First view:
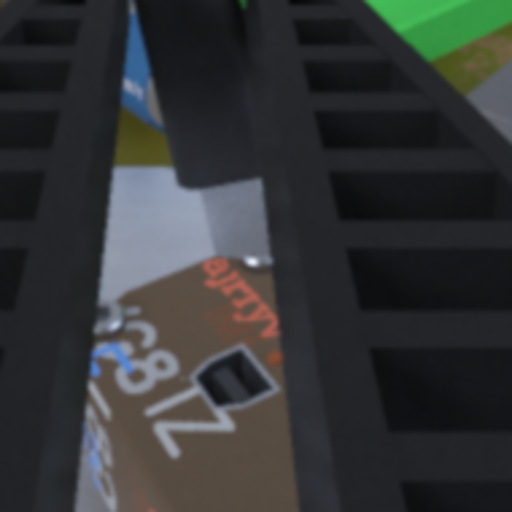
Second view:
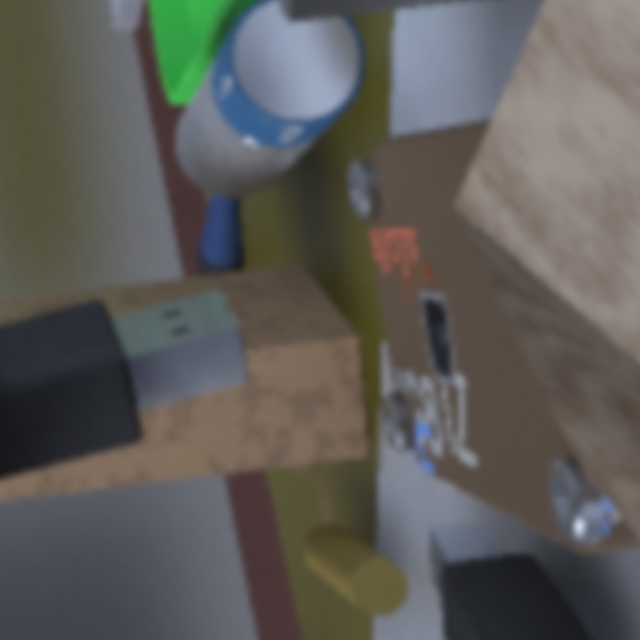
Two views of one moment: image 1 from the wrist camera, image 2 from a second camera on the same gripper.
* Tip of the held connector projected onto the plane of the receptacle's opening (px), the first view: (254, 379)
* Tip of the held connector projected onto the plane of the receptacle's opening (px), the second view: (438, 313)
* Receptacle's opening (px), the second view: (438, 337)
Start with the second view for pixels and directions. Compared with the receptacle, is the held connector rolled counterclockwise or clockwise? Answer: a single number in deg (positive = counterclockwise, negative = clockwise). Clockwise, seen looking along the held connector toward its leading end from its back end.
-27
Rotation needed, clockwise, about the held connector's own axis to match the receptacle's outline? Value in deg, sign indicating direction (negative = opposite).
-27
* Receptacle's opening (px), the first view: (231, 380)
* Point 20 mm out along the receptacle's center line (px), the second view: (246, 361)
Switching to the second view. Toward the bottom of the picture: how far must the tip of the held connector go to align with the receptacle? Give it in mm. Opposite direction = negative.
+2.4
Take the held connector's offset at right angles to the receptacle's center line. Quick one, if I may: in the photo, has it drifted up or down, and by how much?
Up, 2.4 mm
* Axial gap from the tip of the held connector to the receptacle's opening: 20.9 mm
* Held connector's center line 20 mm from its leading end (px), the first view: (211, 100)
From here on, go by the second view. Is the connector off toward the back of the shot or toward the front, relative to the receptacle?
Toward the front
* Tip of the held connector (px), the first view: (243, 236)
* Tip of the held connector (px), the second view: (236, 337)
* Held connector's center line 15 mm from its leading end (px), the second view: (95, 375)
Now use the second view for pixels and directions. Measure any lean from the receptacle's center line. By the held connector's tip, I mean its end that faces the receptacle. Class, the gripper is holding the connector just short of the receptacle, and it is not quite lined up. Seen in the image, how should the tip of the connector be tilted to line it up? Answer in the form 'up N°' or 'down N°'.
down 8°
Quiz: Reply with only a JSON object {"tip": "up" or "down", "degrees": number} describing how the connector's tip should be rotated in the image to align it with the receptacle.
{"tip": "down", "degrees": 8}
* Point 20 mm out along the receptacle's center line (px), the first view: (220, 244)
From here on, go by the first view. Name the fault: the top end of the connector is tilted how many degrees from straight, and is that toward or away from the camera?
3 degrees toward the camera
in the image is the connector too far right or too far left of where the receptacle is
too far right
